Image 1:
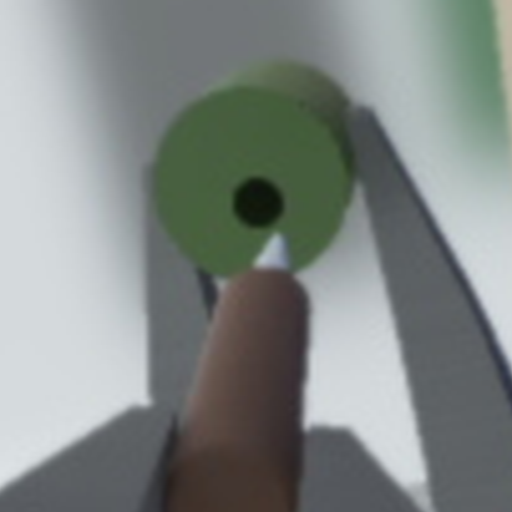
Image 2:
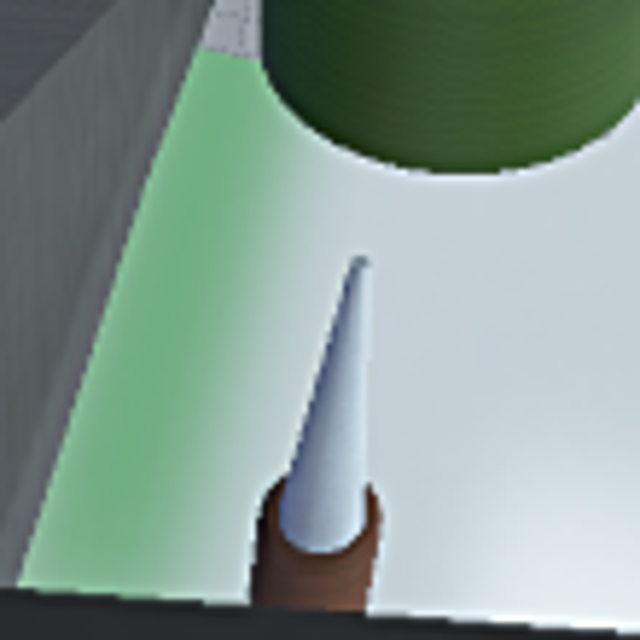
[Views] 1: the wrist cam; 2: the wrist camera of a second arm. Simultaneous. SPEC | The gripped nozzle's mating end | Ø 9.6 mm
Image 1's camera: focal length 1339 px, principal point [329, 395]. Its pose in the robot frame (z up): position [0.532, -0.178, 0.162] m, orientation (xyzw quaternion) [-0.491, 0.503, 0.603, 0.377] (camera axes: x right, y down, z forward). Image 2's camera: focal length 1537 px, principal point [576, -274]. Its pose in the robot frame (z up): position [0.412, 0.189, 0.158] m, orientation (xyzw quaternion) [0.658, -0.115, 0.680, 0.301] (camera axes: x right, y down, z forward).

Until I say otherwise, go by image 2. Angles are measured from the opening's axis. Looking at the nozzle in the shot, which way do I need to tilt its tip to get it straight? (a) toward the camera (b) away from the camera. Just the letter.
a

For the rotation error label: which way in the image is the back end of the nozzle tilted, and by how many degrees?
Left, 5°

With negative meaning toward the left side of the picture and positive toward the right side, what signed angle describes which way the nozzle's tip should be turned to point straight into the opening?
-5°

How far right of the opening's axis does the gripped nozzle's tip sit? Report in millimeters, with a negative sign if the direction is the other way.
-7.4

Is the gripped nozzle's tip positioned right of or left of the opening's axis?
Left
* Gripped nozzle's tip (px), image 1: [277, 240]
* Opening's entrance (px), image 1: [257, 203]
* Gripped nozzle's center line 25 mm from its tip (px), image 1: [270, 282]
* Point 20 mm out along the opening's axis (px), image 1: [240, 228]
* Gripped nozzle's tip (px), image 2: [360, 262]
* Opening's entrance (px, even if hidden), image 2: [445, 54]
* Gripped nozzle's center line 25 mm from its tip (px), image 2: [334, 431]
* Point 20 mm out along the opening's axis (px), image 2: [436, 208]
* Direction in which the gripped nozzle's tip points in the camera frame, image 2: [0.18, -0.89, -0.43]
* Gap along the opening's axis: 25.9 mm
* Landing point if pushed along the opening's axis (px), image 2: [367, 63]
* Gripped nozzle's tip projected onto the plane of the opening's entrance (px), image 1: [297, 206]
